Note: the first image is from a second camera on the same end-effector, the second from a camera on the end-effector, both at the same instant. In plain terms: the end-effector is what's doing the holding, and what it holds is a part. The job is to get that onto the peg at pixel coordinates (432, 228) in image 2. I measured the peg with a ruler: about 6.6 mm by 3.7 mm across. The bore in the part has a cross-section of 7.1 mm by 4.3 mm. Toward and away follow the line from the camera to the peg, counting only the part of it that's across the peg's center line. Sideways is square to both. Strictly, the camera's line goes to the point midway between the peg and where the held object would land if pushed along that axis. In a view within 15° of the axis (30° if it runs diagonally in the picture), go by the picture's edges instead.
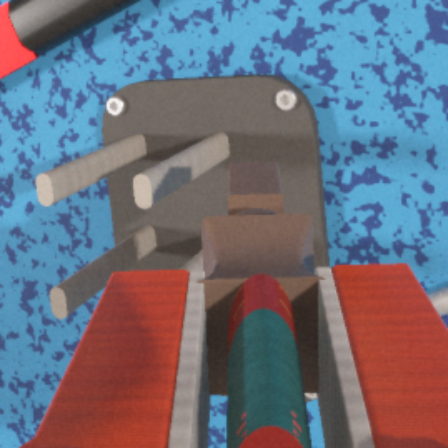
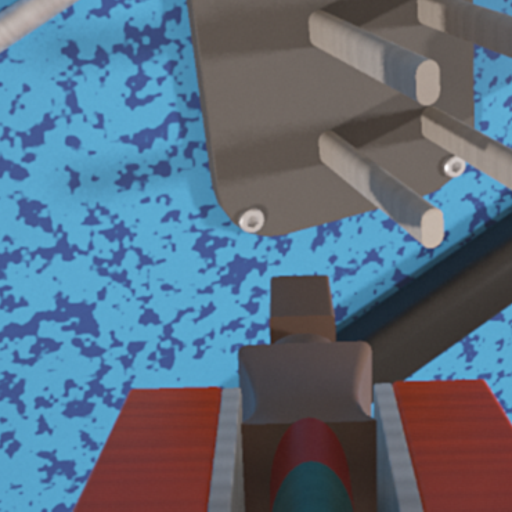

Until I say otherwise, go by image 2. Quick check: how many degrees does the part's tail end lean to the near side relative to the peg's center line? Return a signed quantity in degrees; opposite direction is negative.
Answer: 19.4
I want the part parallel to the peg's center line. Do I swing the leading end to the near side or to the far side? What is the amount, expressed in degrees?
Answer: Near side, 19.4°
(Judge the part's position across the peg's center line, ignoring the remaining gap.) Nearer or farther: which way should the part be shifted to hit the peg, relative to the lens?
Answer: Farther
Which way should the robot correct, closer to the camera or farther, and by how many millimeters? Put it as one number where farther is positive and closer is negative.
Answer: +13 mm
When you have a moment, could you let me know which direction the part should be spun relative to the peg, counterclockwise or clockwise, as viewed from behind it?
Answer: Counterclockwise
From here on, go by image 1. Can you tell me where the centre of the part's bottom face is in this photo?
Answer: (254, 192)
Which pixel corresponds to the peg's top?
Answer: (142, 191)
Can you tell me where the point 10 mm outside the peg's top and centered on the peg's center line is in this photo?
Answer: (114, 208)
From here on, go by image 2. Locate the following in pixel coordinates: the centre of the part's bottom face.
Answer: (300, 311)
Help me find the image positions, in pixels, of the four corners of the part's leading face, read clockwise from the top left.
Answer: (269, 275), (329, 273), (330, 347), (272, 348)
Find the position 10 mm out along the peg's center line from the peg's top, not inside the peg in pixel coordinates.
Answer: (470, 257)
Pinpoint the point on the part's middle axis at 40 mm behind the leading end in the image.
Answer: (311, 504)
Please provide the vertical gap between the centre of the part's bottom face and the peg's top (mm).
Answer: 7 mm
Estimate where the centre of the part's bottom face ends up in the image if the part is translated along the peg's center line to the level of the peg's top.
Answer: (281, 286)
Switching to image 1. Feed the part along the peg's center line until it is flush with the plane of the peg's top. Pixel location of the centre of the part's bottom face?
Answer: (268, 180)
